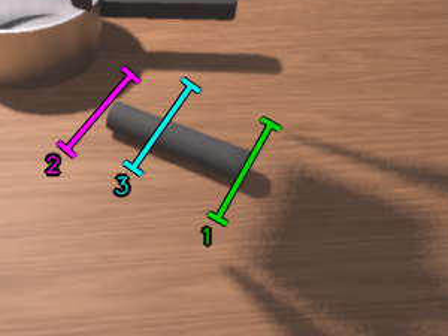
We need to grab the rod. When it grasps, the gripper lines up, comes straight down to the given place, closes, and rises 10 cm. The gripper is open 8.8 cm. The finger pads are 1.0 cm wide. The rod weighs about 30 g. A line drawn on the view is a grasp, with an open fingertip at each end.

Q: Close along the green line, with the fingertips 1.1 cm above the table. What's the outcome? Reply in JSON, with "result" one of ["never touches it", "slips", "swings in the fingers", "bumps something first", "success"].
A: {"result": "success"}
